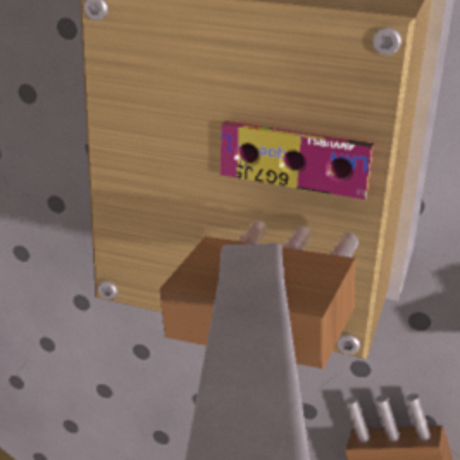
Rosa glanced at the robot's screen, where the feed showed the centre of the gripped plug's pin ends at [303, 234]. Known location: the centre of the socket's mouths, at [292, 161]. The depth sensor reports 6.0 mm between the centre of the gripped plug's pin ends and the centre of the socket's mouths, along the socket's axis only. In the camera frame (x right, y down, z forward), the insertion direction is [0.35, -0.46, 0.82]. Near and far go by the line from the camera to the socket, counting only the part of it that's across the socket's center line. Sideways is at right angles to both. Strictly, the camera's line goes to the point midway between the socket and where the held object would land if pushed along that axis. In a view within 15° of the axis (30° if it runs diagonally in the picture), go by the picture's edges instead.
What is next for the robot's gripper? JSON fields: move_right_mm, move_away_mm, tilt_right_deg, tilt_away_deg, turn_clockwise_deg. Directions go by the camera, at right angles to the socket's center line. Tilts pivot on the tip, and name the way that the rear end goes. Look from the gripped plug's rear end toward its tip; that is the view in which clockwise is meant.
{"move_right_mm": -11.2, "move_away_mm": -13.6, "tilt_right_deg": 4, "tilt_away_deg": -1, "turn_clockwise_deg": 6}
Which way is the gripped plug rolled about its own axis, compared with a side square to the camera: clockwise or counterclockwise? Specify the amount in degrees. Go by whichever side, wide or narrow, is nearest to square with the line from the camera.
30° counterclockwise
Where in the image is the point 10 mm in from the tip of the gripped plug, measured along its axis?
[290, 252]
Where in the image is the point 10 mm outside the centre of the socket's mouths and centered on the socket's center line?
[282, 178]
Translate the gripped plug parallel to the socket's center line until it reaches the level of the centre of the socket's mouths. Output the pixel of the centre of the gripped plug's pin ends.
[308, 223]
